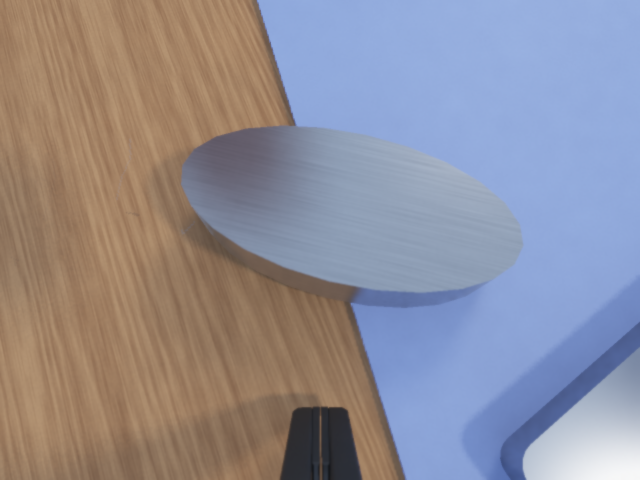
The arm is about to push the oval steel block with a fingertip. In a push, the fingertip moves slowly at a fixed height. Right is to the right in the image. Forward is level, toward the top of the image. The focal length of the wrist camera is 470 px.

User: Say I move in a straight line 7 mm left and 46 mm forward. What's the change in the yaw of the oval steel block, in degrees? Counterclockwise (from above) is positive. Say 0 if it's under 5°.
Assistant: -25
